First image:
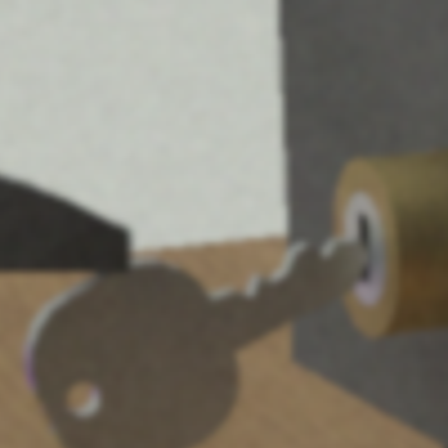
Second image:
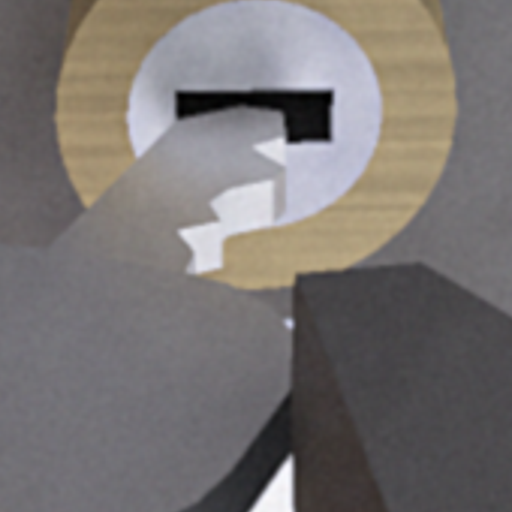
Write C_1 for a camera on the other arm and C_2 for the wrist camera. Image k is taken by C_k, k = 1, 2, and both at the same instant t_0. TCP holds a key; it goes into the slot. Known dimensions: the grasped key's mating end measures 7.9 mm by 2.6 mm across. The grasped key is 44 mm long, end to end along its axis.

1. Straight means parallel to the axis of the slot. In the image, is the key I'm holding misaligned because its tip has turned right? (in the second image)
Yes

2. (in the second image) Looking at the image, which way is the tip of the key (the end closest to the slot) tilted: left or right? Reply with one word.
right

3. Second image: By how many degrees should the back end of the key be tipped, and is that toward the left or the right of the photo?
21°, toward the right.

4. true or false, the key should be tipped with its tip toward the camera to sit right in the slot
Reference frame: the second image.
true

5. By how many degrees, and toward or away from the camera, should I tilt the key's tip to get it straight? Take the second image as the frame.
2 degrees, toward the camera.
